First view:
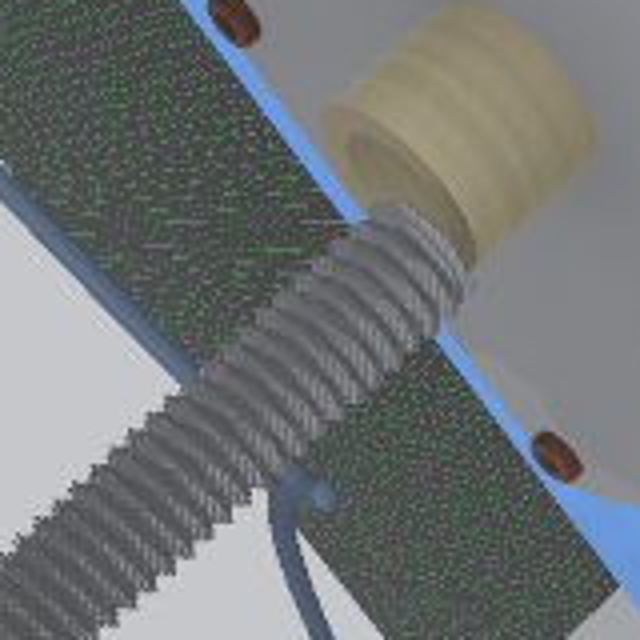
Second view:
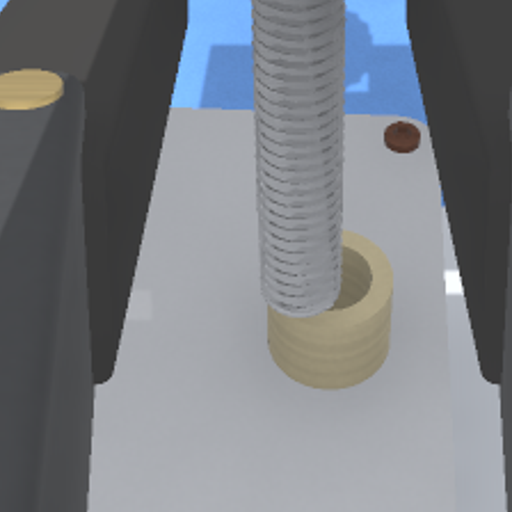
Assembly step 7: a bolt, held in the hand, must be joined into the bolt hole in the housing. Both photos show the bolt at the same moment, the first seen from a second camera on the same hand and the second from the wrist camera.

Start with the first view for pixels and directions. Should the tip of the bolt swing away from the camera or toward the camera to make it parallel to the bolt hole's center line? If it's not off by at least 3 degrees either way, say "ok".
ok
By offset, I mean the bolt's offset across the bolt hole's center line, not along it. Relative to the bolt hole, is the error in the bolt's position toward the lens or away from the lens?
Toward the lens
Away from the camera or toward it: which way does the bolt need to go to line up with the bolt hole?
away
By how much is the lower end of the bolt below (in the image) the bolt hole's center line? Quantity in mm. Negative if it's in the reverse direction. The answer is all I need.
4.5
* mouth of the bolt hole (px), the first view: (397, 190)
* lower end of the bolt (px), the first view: (427, 248)
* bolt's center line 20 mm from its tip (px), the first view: (221, 438)
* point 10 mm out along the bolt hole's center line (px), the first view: (296, 283)
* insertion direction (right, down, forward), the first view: [0.74, -0.67, 0.06]
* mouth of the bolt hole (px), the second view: (329, 276)
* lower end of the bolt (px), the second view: (300, 287)
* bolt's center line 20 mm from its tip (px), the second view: (299, 166)
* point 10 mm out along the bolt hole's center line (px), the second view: (331, 219)
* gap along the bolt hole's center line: 2.1 mm
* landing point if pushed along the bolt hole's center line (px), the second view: (300, 299)
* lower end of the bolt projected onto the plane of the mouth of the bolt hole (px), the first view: (448, 228)
